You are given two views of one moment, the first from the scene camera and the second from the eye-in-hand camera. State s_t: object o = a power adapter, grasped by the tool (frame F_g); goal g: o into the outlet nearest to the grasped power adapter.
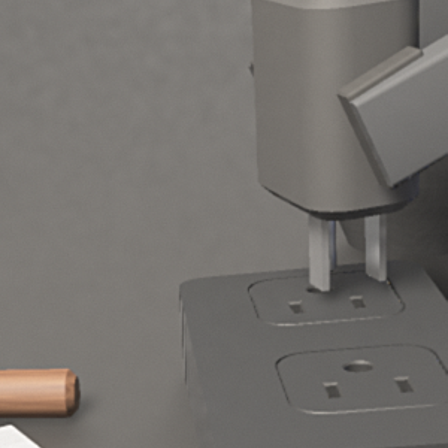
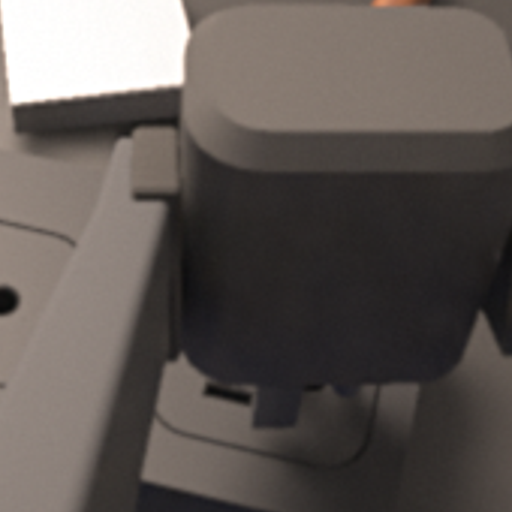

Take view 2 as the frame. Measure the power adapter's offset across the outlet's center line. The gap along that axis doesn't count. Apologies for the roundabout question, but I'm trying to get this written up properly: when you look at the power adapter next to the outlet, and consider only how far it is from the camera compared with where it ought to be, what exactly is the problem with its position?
It's too close to the camera

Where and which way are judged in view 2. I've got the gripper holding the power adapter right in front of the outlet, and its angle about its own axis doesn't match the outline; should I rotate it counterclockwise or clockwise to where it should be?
Rotate it 16° clockwise.

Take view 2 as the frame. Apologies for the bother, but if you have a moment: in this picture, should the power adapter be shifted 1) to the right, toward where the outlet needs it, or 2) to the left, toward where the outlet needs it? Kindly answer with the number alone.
2
